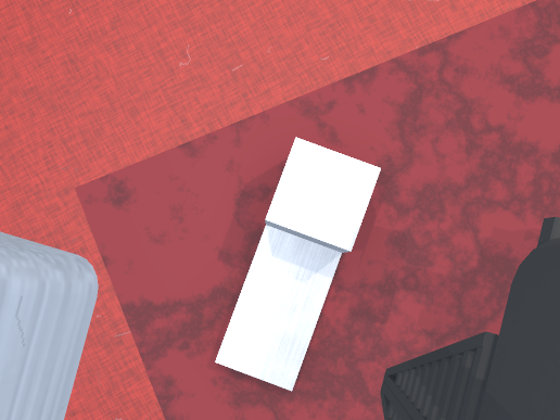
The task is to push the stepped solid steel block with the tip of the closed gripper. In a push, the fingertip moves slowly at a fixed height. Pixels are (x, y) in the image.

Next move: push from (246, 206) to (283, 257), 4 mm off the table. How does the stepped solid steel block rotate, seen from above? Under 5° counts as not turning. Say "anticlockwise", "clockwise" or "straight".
anticlockwise
